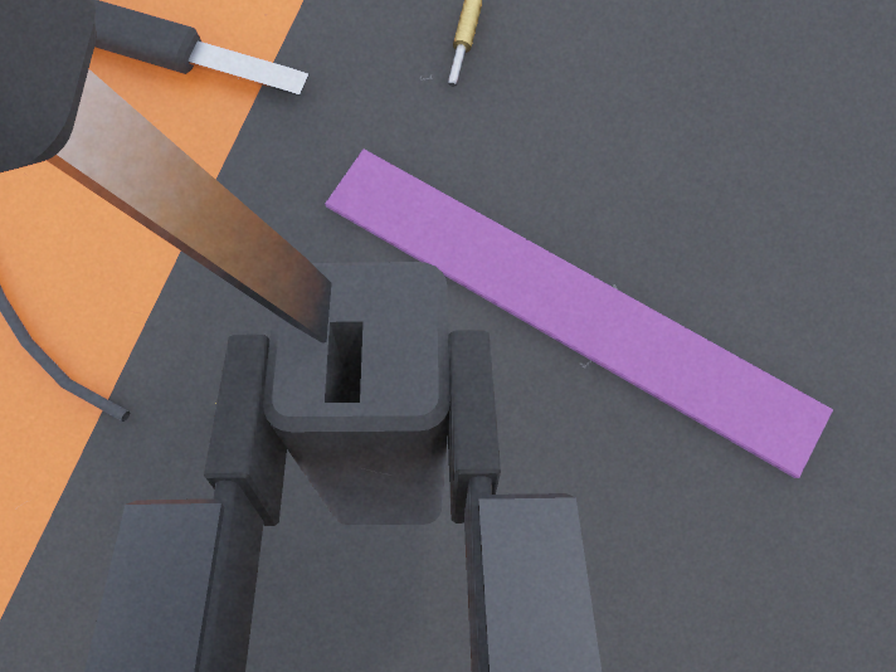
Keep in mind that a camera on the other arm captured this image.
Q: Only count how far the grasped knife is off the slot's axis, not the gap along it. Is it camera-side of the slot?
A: No.
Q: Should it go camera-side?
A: Yes.
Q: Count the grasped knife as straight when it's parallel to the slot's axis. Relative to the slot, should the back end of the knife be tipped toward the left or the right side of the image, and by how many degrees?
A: Toward the right side, 21 degrees
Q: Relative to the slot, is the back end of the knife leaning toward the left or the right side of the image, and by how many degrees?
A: Toward the left side, 21 degrees
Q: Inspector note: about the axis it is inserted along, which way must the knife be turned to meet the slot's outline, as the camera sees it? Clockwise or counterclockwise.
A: counterclockwise
